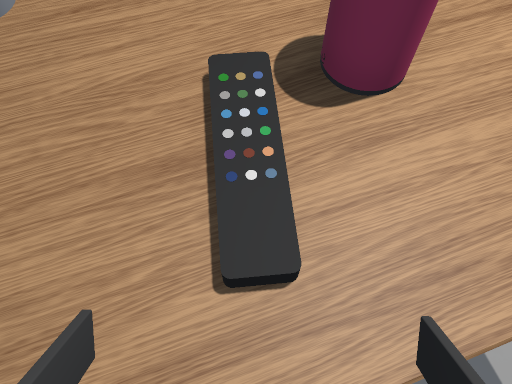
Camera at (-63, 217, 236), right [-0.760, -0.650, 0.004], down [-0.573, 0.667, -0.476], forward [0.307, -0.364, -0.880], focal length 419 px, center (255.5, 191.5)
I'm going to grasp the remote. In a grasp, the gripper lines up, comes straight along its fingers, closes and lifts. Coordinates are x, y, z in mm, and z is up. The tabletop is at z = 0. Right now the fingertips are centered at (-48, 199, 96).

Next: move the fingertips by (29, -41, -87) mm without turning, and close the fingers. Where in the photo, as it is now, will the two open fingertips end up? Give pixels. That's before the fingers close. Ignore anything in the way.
(171, 269) and (356, 272)

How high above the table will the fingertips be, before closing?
10 mm

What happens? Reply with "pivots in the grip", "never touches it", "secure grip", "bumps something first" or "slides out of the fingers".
secure grip

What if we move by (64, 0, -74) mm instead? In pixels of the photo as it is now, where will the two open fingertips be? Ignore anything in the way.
(62, 275) and (260, 279)

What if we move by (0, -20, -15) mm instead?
(151, 297) and (431, 302)

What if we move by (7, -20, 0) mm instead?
(127, 272) and (429, 277)

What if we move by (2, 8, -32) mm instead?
(102, 360) and (372, 366)

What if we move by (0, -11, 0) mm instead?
(120, 307) and (434, 313)

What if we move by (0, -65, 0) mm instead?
(230, 197) and (505, 202)
